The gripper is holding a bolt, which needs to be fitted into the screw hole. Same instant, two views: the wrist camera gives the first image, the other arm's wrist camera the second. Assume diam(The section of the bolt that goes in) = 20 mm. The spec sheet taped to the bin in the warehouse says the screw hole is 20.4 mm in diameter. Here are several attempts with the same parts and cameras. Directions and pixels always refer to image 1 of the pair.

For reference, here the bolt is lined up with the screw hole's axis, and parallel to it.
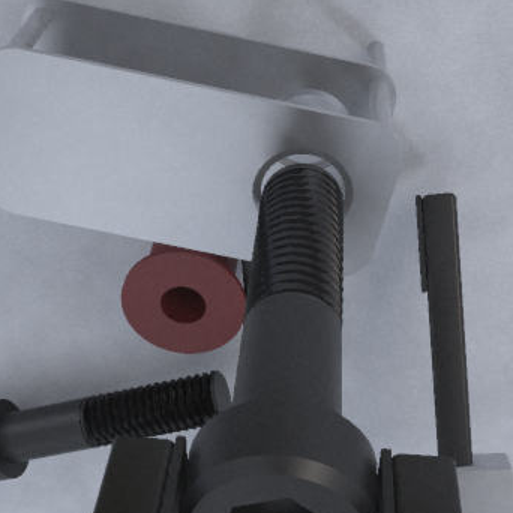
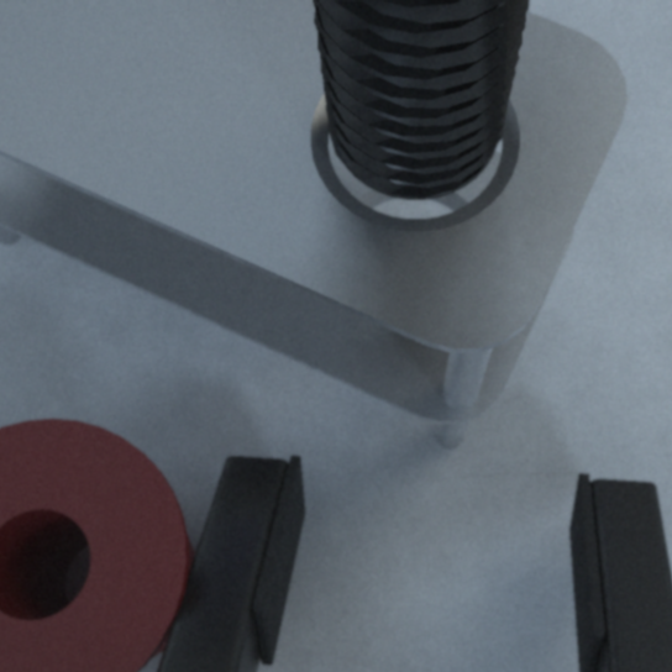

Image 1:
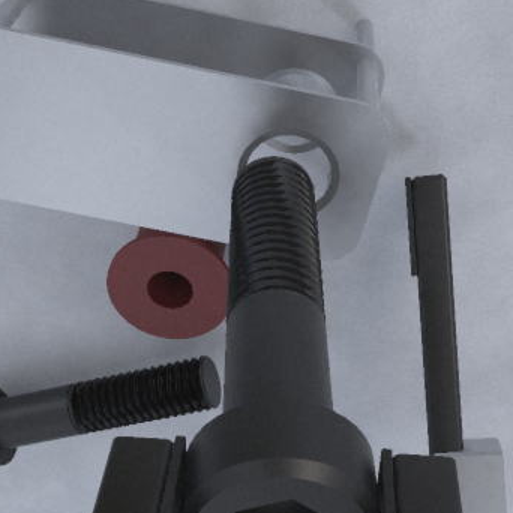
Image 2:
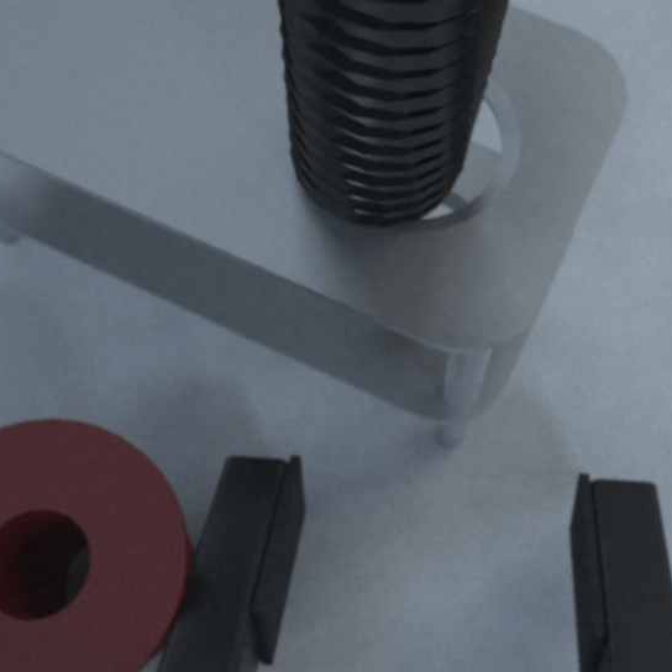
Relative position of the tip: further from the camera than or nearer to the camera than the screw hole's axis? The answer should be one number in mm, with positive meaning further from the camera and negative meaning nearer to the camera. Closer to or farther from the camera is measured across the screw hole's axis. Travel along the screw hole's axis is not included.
4

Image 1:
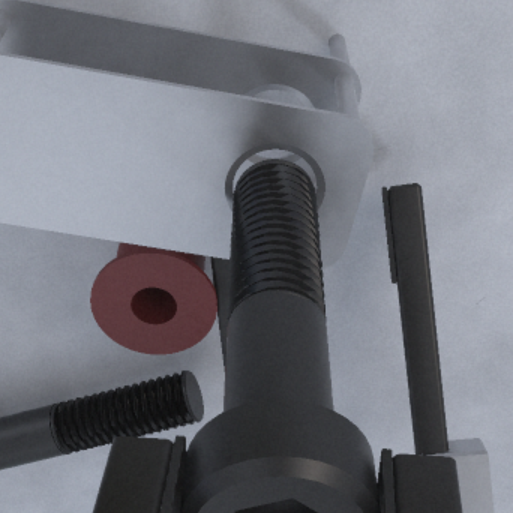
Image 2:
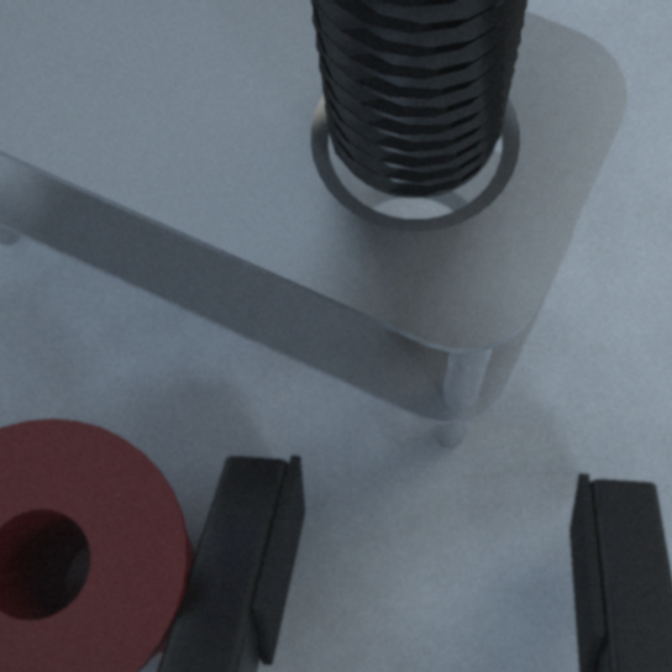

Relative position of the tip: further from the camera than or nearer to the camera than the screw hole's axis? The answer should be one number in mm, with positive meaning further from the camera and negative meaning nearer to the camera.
0
